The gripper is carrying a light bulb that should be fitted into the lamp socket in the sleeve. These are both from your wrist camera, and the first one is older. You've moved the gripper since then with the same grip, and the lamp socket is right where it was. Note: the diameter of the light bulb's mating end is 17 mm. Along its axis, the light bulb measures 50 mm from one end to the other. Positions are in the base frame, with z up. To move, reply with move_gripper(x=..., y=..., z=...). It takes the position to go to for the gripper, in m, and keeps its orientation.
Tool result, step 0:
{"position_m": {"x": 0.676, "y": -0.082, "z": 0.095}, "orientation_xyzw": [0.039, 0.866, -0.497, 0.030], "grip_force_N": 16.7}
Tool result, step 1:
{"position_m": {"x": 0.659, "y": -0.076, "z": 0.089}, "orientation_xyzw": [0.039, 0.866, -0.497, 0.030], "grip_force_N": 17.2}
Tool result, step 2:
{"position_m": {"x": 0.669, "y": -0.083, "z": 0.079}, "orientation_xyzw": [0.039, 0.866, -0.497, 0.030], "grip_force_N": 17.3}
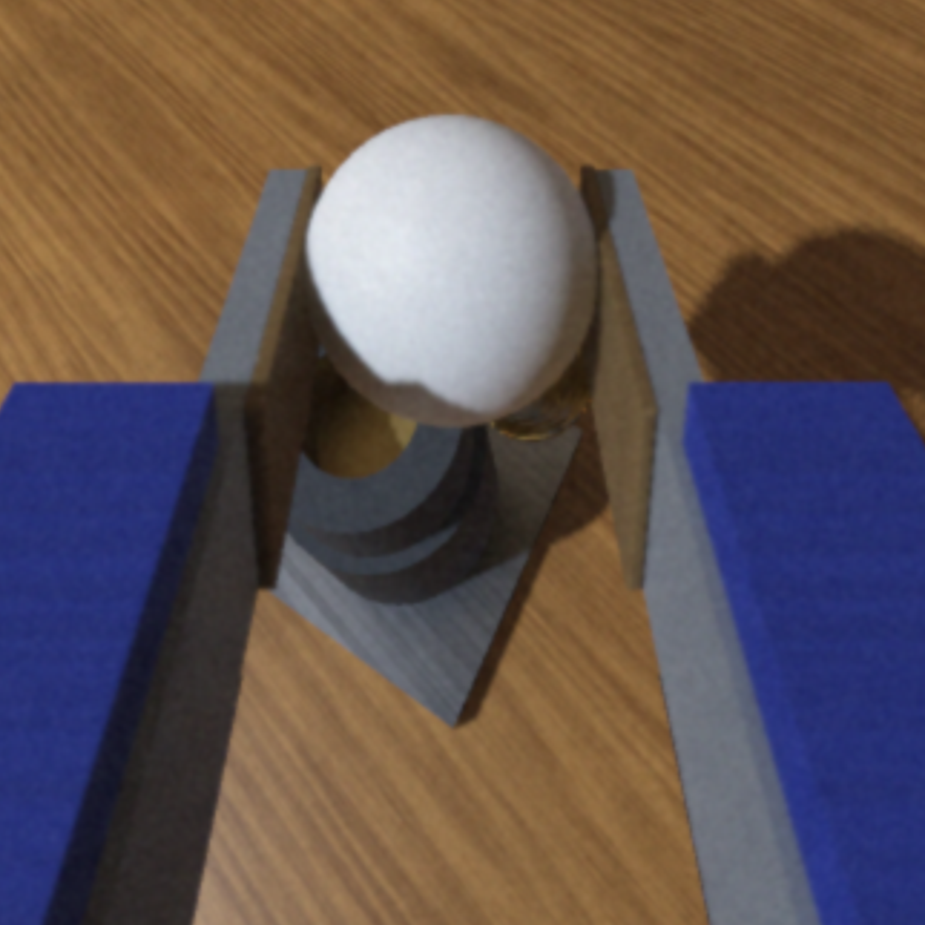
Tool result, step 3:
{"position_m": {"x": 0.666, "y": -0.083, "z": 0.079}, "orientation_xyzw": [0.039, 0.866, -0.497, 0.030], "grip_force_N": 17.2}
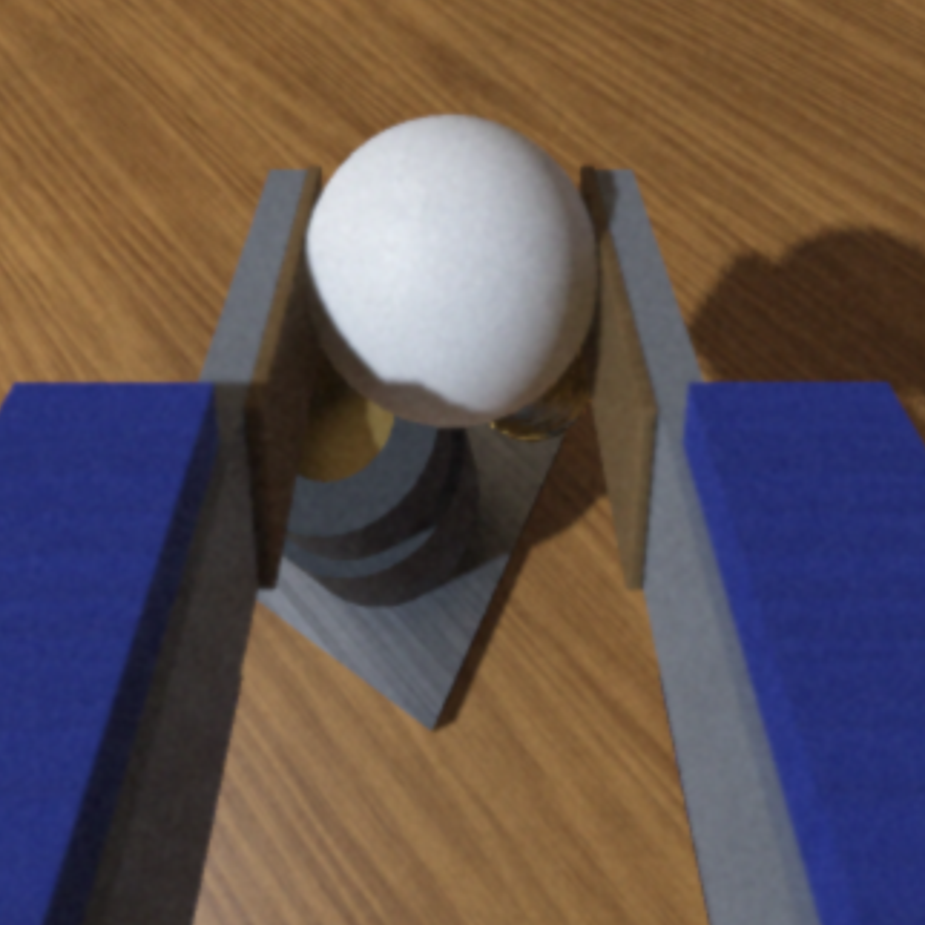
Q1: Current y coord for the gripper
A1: -0.083 m

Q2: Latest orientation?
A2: [0.039, 0.866, -0.497, 0.030]

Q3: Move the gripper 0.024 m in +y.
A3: move_gripper(x=0.666, y=-0.059, z=0.079)
